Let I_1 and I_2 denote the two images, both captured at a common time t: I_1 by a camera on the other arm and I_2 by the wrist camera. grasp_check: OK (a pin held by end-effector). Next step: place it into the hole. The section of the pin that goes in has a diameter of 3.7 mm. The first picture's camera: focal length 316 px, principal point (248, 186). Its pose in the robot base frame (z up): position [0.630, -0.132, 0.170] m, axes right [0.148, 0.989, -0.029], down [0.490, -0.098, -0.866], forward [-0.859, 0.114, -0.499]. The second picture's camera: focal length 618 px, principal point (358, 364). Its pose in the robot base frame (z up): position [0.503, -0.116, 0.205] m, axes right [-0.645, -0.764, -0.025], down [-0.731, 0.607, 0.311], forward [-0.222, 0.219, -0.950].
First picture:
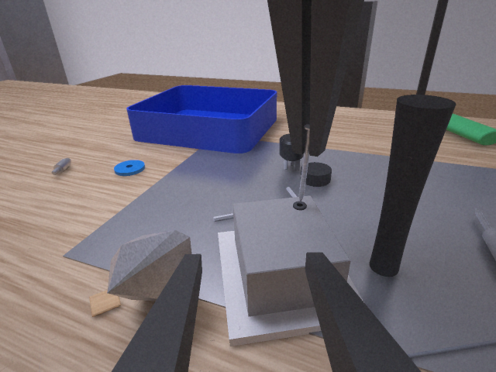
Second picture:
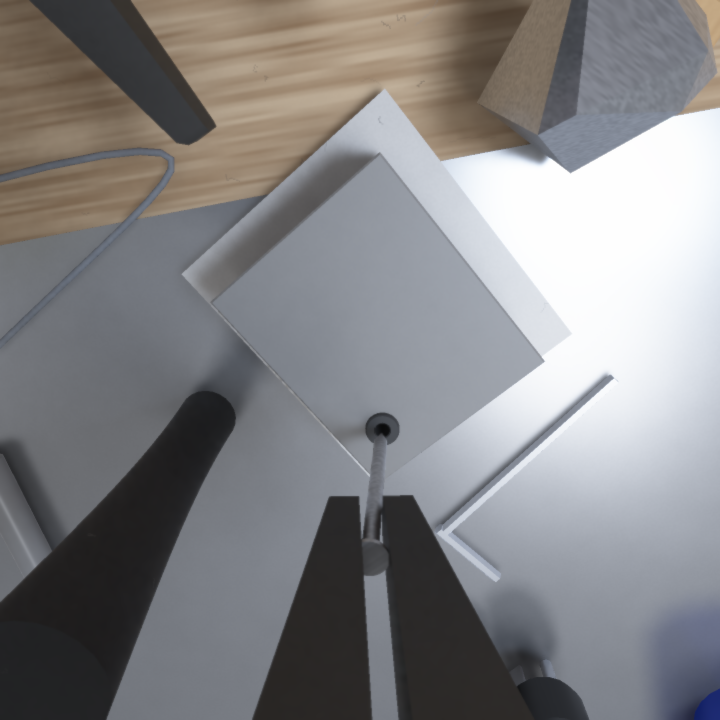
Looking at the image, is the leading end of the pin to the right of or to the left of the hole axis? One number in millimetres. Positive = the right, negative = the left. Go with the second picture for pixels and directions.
0

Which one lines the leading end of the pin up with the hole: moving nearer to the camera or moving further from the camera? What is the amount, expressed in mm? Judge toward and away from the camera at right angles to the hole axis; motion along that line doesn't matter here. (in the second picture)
0 mm

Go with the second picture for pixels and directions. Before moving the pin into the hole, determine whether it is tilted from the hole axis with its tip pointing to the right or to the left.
Right

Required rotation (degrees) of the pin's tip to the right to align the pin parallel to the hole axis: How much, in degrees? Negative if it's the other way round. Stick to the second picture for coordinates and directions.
-3

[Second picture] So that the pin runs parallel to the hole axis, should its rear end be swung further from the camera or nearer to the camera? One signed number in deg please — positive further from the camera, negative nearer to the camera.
-1
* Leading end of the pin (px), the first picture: (300, 202)
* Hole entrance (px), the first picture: (299, 204)
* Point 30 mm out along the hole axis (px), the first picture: (302, 167)
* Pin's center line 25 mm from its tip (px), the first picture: (304, 171)
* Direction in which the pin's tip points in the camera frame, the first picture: [-0.02, 0.86, 0.51]
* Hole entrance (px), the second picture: (382, 430)
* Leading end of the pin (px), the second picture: (381, 434)
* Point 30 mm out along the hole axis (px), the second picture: (383, 482)
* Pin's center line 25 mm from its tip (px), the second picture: (377, 477)
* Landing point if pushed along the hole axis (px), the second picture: (381, 430)
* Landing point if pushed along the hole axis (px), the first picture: (300, 204)
